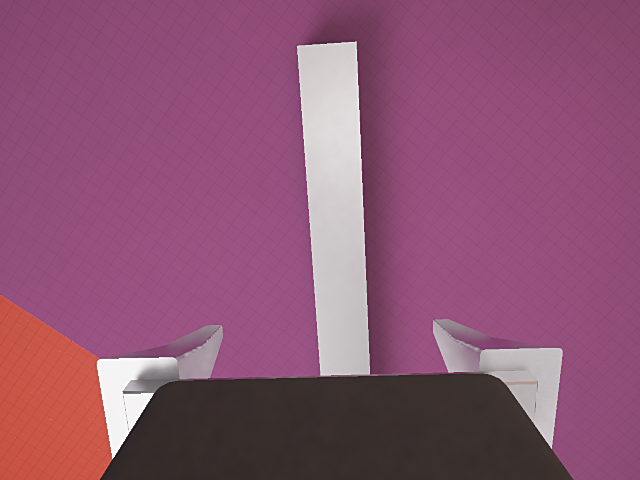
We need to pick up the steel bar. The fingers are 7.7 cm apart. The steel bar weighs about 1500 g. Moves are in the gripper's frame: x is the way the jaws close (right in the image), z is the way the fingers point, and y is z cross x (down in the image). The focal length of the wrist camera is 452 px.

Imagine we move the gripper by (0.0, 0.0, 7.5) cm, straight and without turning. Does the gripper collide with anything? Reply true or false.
false
